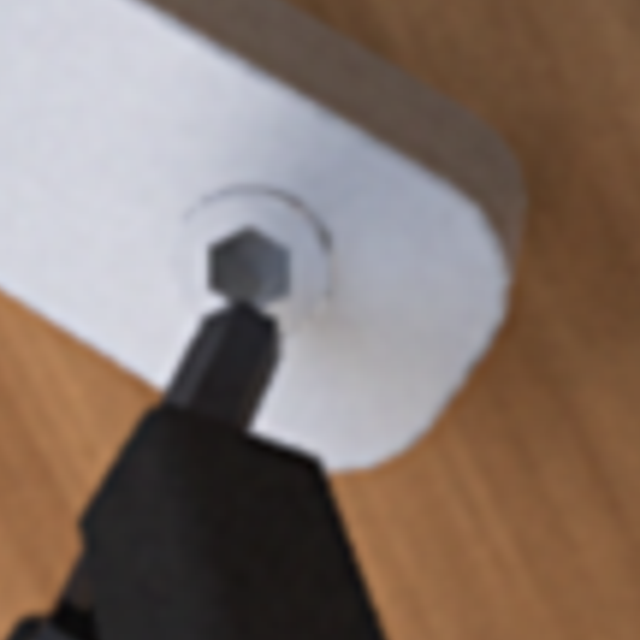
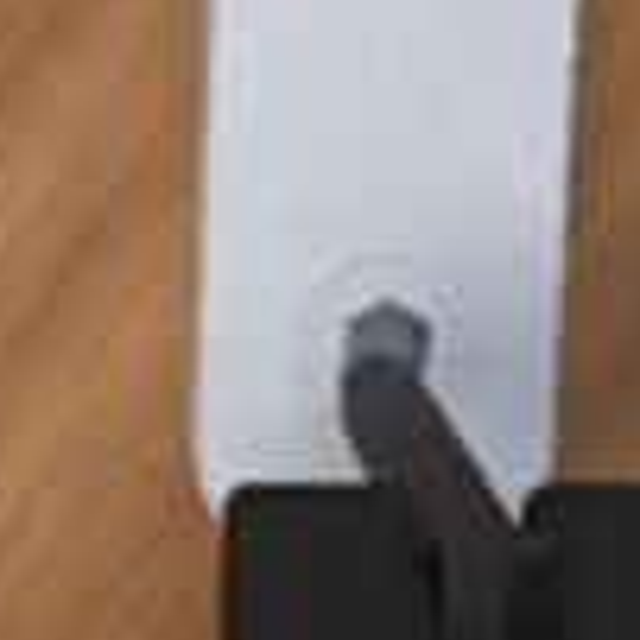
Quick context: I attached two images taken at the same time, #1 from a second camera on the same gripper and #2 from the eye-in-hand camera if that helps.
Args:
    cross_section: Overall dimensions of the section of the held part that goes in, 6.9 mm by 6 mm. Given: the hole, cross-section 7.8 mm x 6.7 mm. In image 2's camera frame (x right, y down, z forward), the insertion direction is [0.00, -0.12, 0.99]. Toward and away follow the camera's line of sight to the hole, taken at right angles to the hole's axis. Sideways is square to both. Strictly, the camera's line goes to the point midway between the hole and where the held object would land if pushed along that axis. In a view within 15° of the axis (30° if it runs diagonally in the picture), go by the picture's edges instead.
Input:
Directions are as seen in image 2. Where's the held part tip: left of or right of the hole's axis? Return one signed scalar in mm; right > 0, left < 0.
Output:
-1.7
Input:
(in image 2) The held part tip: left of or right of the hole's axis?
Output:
Left
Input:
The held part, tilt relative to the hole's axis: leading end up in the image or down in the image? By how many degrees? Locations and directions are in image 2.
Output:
1° up
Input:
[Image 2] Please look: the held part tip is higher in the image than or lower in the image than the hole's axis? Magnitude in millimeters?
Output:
2.0 mm lower
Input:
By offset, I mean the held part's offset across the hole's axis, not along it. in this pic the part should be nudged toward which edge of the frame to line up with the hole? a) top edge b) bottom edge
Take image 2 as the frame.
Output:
a
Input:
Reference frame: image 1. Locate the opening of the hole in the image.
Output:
(249, 270)
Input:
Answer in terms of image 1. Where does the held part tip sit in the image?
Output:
(242, 336)
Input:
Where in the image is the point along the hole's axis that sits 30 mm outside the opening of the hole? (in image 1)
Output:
(172, 414)
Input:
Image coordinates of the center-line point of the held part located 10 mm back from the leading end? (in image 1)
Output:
(219, 386)
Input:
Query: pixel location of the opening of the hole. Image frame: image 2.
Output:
(386, 346)
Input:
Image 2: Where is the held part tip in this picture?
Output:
(377, 393)
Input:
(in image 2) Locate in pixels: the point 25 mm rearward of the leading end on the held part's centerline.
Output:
(422, 475)
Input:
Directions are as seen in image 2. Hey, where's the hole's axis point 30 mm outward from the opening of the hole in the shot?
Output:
(444, 429)
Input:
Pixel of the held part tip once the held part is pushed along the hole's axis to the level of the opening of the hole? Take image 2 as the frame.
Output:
(364, 371)
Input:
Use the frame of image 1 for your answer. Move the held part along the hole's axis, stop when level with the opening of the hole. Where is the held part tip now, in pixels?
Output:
(260, 299)
